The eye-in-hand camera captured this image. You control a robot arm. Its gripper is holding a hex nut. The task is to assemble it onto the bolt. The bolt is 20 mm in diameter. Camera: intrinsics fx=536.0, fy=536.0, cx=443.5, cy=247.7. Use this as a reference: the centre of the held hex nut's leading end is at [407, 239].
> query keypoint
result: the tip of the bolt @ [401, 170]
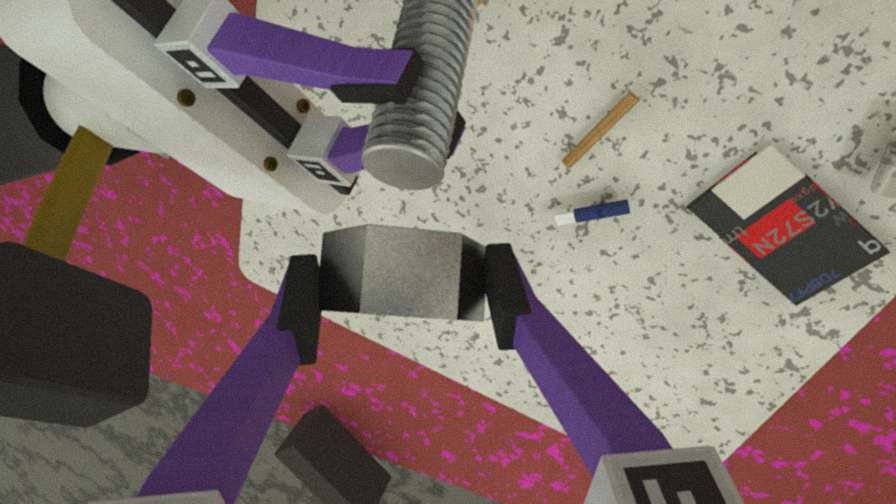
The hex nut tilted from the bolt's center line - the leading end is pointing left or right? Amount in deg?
Left, 8 degrees
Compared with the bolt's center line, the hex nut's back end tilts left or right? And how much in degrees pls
Right, 8 degrees
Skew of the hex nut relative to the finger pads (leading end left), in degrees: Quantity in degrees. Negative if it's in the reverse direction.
-8
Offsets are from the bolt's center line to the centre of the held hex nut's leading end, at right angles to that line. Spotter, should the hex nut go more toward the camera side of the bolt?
Yes
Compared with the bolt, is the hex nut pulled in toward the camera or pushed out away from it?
Pushed out
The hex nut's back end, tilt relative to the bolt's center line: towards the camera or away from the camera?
Away
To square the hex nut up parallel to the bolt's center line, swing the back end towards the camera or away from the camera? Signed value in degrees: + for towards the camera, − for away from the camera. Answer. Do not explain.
13
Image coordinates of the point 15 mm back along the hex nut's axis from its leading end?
[402, 307]
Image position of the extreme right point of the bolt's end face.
[439, 179]
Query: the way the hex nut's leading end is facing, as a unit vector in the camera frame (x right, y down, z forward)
[0.07, -0.99, 0.14]
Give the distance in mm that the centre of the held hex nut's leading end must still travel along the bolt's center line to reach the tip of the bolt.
15.9 mm
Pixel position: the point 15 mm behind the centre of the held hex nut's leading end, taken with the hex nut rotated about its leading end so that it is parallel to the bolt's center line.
[393, 303]
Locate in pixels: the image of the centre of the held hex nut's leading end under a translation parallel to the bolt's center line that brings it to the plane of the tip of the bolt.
[421, 177]
